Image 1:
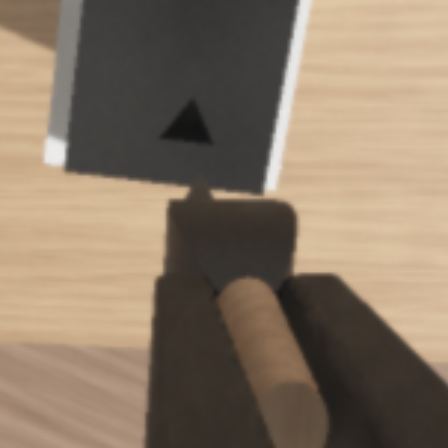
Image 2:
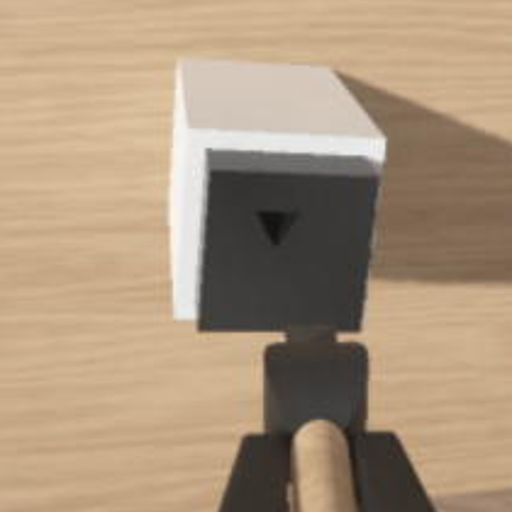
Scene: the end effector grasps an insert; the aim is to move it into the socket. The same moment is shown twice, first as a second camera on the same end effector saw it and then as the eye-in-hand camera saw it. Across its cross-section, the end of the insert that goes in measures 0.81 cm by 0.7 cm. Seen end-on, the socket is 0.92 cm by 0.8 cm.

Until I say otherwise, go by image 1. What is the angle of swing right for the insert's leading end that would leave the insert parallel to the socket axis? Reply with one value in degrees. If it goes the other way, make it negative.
+6

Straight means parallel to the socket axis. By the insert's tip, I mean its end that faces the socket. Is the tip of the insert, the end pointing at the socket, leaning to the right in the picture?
No

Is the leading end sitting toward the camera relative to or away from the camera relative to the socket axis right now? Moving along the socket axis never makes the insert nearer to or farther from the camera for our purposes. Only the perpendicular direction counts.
Toward

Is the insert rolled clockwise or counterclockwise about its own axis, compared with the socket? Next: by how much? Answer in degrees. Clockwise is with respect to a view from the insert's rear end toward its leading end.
Counterclockwise, 5°

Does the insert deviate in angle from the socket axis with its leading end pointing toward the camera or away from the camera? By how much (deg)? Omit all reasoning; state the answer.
Toward, 1°
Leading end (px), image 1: [198, 204]
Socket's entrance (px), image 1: [188, 126]
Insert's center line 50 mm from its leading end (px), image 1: [279, 412]
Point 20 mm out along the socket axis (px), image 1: [192, 169]
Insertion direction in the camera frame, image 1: [0.11, -0.39, 0.92]
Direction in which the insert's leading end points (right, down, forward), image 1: [0.00, -0.40, 0.92]
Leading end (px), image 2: [309, 337]
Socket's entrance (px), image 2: [277, 224]
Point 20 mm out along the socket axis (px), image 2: [290, 265]
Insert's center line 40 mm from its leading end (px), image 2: [322, 493]
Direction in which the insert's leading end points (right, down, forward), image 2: [-0.08, -0.28, 0.96]
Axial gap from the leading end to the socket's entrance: 41.6 mm
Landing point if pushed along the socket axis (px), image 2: [278, 239]
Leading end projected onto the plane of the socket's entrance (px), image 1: [188, 108]

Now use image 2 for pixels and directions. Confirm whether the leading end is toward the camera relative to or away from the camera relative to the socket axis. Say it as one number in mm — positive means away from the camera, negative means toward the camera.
+3.1

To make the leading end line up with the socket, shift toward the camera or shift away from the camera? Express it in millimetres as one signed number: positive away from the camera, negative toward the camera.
-3.1
